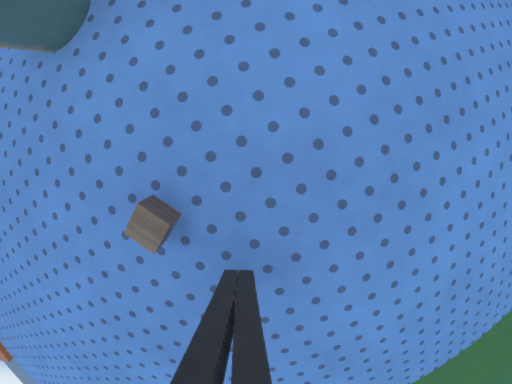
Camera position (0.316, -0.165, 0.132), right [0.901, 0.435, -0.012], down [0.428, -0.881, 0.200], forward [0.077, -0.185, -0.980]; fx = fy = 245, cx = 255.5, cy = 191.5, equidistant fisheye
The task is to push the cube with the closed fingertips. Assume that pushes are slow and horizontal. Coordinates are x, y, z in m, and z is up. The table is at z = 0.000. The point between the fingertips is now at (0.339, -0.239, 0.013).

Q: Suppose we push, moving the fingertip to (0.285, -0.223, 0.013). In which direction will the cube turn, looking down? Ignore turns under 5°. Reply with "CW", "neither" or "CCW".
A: CCW

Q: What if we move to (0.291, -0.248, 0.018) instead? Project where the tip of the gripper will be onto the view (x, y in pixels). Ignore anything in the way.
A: (154, 263)

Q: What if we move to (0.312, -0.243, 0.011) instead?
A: (193, 267)

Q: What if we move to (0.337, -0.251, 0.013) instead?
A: (227, 297)
